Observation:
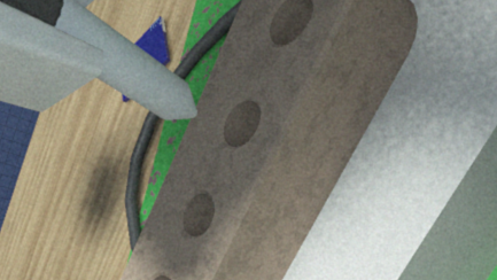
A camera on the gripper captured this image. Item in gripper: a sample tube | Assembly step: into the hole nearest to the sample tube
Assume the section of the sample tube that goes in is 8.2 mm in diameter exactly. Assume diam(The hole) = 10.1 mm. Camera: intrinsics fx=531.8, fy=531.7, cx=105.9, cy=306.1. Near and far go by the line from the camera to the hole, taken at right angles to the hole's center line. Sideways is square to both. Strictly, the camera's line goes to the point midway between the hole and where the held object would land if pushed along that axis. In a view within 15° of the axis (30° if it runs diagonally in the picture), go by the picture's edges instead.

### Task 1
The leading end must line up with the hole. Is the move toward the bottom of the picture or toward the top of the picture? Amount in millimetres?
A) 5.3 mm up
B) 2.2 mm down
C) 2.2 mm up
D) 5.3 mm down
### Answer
C

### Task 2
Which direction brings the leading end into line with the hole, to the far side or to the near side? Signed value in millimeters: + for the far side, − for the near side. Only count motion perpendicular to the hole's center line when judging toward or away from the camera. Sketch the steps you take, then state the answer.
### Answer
Leading end at (193, 113), hole at (239, 122)
Gap along the axis ≈ 9.8 mm
Pushed straight in, it lands at (224, 127)
Its miss has a component of 11.0 px to the far side
Scale that way ≈ 3.09 px/mm
Offset = 11.0 / 3.09 = 3.6 mm
=> -3.6

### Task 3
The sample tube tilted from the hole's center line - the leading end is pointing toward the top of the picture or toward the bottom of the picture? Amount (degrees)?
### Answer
6° down

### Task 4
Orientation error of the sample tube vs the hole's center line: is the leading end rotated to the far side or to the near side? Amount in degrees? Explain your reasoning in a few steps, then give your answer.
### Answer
If it were straight, the sample tube would be seen about 51° from end-on
It's seen about 42° from end-on
Its tail end leans 51 - 42 = 9° to the near side, so its leading end points to the far side
=> 9° to the far side
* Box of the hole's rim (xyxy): [221, 99, 258, 145]
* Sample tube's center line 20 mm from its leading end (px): (133, 73)
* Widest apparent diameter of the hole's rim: 50 px
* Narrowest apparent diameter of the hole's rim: 32 px
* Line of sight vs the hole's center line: 47°
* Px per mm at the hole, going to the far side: 3.2
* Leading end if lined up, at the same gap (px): (207, 107)
